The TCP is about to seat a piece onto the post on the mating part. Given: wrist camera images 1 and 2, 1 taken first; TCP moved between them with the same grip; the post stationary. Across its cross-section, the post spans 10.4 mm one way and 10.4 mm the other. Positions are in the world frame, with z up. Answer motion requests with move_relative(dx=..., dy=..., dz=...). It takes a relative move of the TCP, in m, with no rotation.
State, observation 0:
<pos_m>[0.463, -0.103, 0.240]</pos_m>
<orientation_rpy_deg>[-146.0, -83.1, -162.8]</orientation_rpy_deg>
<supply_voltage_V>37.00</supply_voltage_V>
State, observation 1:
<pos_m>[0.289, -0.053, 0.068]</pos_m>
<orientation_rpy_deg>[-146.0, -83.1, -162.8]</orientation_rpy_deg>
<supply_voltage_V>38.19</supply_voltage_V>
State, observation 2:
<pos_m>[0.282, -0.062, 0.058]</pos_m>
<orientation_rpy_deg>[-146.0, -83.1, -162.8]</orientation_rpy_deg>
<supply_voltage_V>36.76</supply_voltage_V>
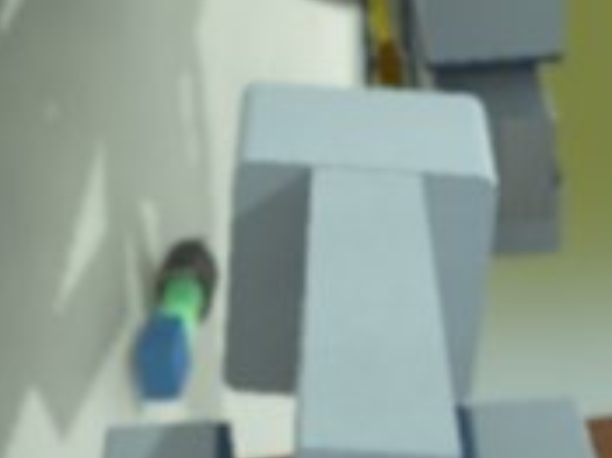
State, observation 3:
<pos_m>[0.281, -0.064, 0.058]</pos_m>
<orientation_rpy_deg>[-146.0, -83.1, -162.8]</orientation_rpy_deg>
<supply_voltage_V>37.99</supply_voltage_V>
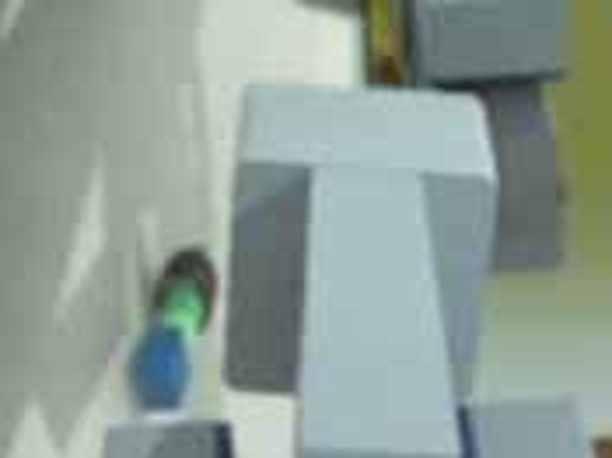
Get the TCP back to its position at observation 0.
move_relative(dx=0.182, dy=-0.039, dz=0.182)
